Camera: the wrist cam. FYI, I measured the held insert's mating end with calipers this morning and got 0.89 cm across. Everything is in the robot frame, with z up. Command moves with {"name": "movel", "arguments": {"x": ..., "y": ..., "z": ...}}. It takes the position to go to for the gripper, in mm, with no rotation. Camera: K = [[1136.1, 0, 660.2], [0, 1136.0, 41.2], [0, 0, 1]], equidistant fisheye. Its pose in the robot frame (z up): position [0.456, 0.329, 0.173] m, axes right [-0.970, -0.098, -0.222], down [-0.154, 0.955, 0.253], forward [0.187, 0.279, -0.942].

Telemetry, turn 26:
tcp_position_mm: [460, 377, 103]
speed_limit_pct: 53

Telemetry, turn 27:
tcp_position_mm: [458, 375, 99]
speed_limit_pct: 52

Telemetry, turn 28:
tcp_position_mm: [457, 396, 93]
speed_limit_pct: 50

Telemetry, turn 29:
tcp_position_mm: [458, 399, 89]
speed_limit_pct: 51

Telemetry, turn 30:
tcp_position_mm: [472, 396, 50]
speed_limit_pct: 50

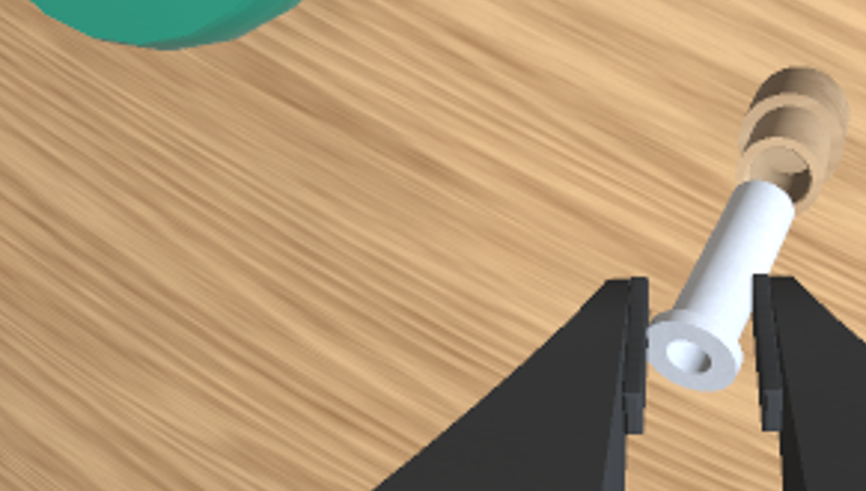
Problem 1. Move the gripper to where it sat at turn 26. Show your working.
Now at [472, 396, 50]
Move by [-12, -19, 53]
x: 472 - 12 = 460
y: 396 - 19 = 377
z: 50 + 53 = 103
So: {"name": "movel", "arguments": {"x": 460, "y": 377, "z": 103}}
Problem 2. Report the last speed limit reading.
50%
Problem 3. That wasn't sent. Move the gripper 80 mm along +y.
{"name": "movel", "arguments": {"x": 472, "y": 476, "z": 50}}
